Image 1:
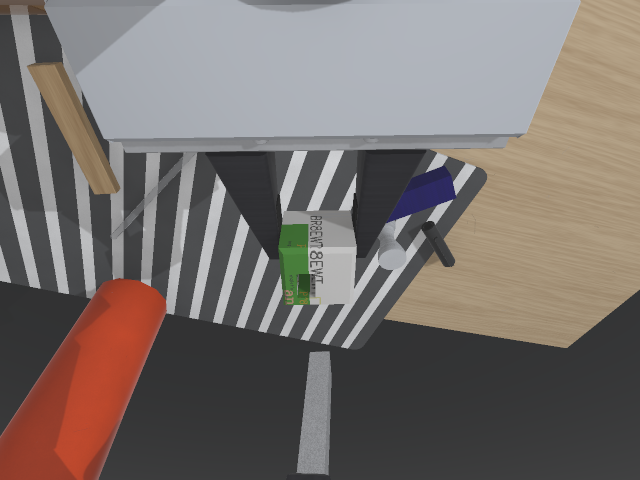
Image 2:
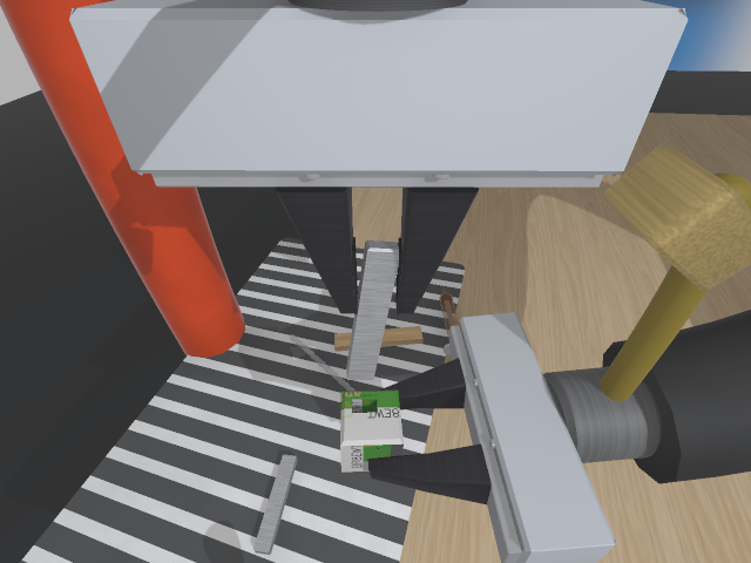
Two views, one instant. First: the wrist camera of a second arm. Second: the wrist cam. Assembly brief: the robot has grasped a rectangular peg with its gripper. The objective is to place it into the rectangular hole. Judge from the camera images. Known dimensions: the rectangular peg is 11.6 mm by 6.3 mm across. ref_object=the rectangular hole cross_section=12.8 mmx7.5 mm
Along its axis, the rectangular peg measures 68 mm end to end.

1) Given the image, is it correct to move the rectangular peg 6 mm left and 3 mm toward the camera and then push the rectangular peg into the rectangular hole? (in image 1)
Not yet. Swing the rectangular peg's tail end 4° right and 6° away from the camera, pivoting on its tip. Roll it 4° clockwise, as seen from its tail end. Then make that move, and guide it straight in.
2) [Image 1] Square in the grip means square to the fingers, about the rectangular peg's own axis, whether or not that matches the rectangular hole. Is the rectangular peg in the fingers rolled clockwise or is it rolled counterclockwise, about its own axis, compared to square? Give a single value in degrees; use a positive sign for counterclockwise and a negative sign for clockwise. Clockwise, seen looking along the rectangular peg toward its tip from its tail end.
+7
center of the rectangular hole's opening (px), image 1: x=306, y=286
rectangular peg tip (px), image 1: x=321, y=362
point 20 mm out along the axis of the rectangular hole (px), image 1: x=305, y=323
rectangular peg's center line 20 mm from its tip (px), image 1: x=317, y=419
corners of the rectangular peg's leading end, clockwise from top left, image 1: x=312, y=351, x=327, y=351, x=329, y=373, x=315, y=373
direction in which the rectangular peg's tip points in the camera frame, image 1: [0.06, -0.47, 0.88]
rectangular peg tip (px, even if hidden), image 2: x=359, y=375
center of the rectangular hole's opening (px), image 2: x=364, y=405
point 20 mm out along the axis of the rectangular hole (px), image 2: x=365, y=383
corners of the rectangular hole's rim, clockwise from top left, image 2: x=352, y=399, x=377, y=399, x=377, y=412, x=352, y=412
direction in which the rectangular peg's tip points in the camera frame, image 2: [-0.14, 0.79, 0.60]
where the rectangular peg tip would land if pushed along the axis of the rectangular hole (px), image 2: x=359, y=415
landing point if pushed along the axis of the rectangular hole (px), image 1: x=319, y=291
